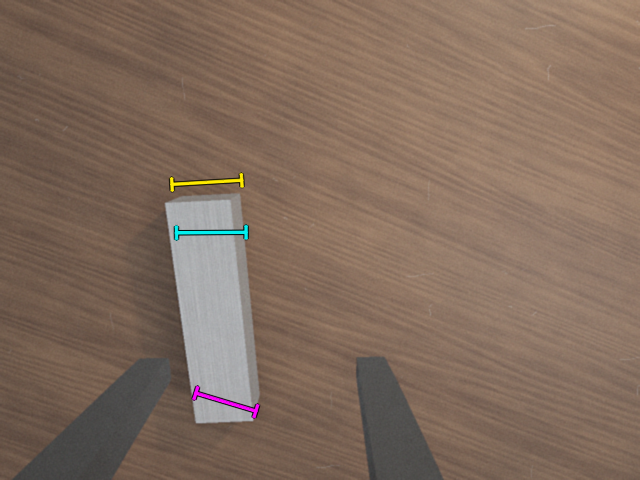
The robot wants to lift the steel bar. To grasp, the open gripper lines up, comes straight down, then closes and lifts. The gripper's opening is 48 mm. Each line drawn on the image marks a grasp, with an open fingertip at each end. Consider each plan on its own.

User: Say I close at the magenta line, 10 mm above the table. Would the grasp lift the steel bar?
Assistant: No

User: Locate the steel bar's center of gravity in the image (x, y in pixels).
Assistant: (217, 309)

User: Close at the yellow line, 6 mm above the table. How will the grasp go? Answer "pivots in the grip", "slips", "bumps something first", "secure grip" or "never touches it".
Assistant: never touches it
